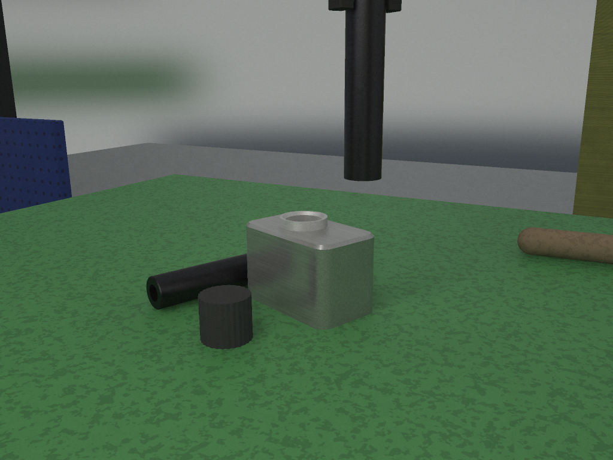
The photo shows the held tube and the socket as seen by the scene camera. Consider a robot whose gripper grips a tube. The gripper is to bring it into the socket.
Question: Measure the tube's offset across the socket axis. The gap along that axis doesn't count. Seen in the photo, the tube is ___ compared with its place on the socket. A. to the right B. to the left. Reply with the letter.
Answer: A

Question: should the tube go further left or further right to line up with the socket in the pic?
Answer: further left

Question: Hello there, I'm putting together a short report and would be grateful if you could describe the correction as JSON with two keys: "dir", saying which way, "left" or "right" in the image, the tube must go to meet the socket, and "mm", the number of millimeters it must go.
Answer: {"dir": "left", "mm": 32.5}

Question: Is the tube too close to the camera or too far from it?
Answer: Too close

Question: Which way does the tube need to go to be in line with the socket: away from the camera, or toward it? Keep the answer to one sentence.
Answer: It needs to go away from the camera.

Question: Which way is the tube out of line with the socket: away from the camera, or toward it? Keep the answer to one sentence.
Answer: It is out of line toward the camera.
